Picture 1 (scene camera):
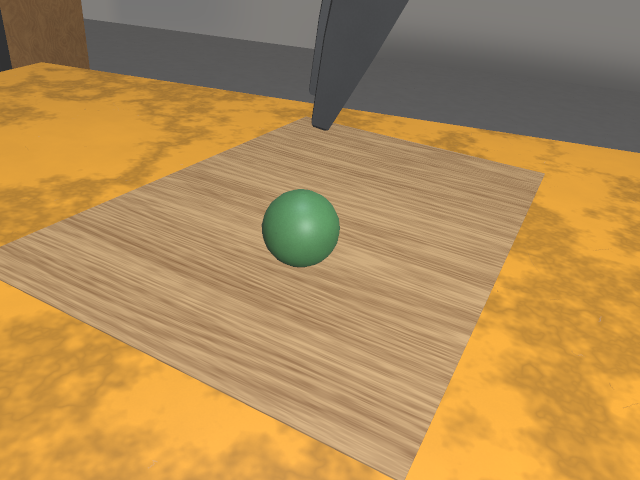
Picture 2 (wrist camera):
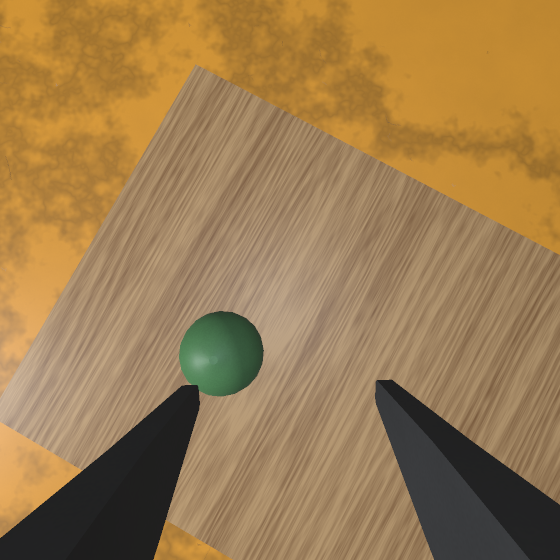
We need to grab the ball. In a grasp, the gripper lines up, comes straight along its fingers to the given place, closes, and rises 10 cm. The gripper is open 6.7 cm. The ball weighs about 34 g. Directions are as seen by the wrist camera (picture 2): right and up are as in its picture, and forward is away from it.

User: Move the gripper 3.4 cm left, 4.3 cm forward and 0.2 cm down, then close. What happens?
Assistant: It slips out as the fingers close.

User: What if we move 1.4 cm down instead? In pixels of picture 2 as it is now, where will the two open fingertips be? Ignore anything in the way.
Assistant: (199, 430) and (375, 426)

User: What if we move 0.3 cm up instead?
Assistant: (199, 387) and (375, 383)
